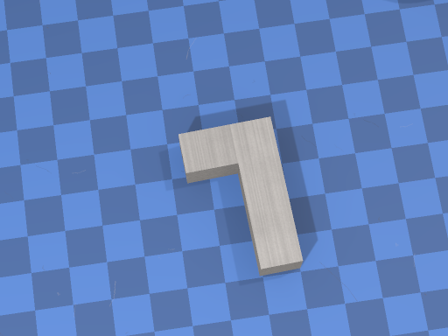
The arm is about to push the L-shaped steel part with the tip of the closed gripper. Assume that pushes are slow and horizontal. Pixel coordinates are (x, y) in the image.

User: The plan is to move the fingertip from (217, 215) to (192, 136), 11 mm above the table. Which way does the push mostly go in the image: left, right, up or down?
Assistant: up

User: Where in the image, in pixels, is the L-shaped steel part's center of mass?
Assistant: (250, 185)

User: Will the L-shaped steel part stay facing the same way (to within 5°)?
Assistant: No
